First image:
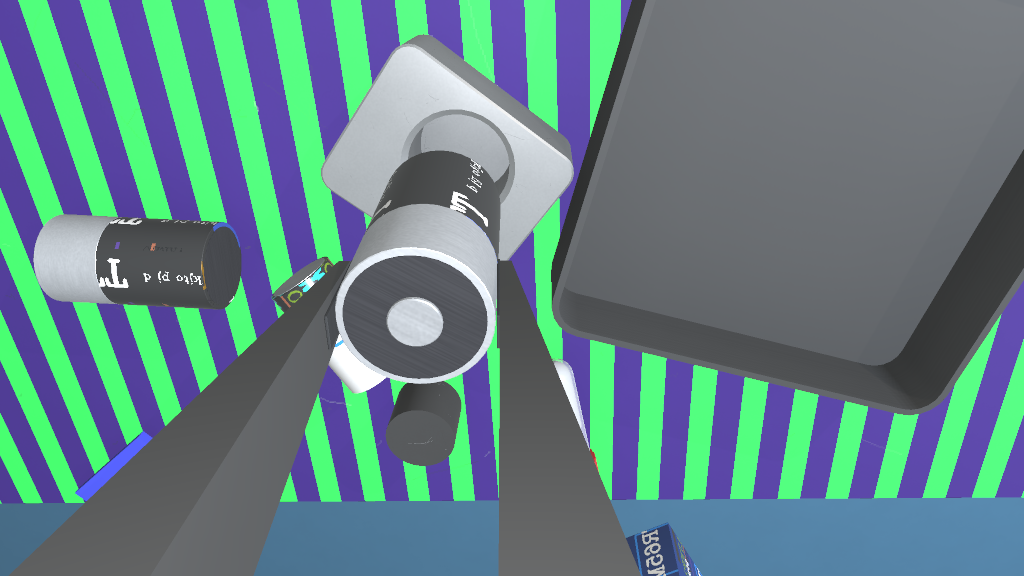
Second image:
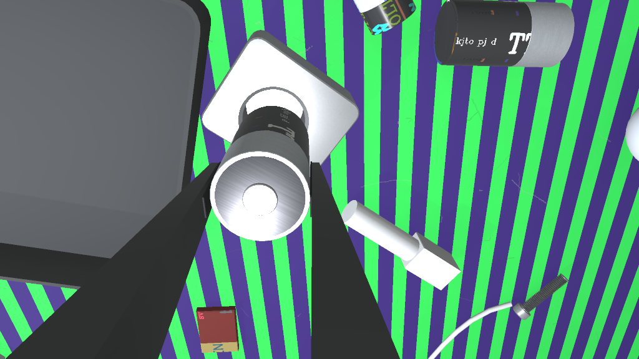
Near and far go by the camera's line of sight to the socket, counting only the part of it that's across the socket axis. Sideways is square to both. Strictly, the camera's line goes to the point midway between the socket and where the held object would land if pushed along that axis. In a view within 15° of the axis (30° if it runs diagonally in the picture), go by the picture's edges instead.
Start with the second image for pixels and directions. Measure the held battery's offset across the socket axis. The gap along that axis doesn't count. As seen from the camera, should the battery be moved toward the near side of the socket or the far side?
far
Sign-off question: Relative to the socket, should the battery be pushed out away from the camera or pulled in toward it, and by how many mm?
Out away from the camera, 1.9 mm
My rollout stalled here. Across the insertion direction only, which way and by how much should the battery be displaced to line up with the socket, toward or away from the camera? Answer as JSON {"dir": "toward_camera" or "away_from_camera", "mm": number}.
{"dir": "away_from_camera", "mm": 1.9}
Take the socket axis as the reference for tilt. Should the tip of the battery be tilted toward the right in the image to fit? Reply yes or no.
no
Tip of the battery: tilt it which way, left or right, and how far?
3° to the left
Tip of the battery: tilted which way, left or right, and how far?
3° to the right
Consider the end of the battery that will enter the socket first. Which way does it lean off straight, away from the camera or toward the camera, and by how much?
Away from the camera, 3°
